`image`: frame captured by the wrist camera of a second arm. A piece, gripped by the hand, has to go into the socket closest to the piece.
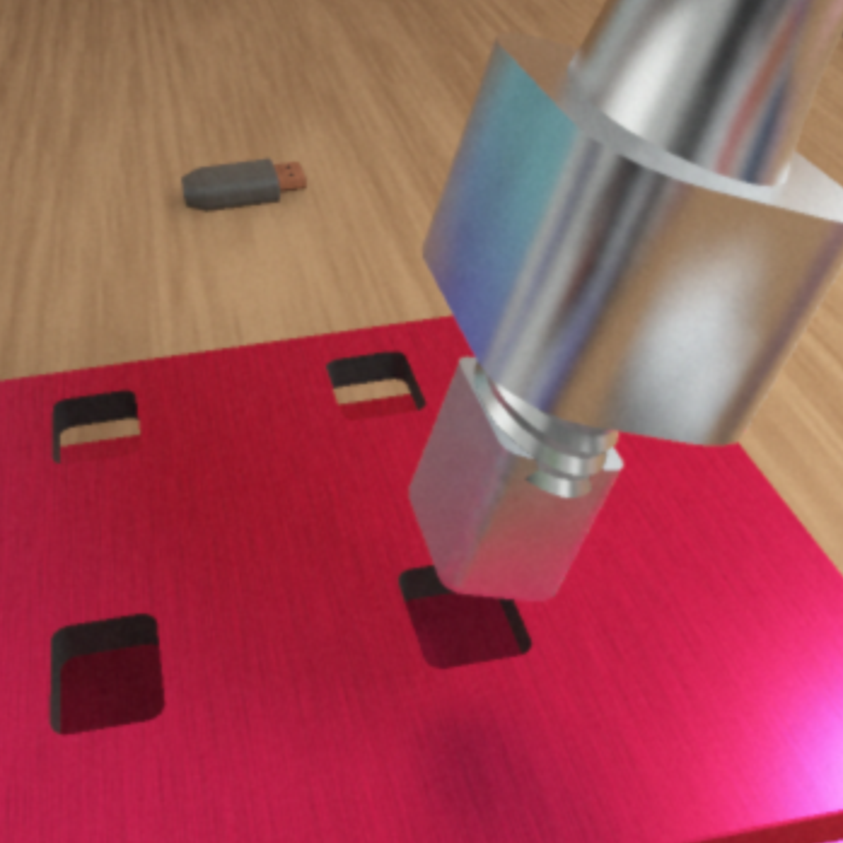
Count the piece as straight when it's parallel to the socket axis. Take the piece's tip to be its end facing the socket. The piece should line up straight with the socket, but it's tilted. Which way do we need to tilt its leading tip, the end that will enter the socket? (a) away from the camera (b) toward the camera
a
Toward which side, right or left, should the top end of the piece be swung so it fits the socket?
left
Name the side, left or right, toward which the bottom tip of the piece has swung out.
left
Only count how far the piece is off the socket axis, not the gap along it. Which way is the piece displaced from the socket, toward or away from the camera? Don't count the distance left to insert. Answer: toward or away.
toward
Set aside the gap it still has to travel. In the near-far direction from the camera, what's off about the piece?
It's too near the camera.
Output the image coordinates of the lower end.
[477, 544]
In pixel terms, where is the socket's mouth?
[462, 610]
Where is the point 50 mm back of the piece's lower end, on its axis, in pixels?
[638, 192]
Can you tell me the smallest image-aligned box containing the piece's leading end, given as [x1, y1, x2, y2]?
[406, 490, 554, 603]
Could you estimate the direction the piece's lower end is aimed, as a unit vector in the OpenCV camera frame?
[-0.28, 0.76, 0.59]
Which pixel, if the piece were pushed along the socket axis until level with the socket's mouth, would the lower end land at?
[474, 664]
